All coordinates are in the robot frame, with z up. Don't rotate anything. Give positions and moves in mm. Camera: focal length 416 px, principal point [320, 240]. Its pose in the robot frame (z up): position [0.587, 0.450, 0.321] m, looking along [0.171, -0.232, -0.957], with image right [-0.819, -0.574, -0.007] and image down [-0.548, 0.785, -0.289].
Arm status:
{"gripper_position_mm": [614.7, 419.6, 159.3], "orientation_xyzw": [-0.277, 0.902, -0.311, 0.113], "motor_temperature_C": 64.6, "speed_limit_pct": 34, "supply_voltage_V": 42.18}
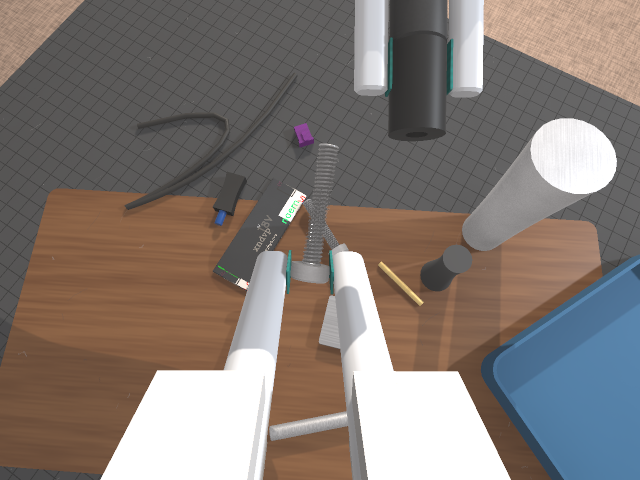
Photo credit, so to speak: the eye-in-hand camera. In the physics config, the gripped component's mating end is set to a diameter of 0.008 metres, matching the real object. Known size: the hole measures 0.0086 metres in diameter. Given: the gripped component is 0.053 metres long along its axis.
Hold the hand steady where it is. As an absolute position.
[614.7, 419.6, 159.3]
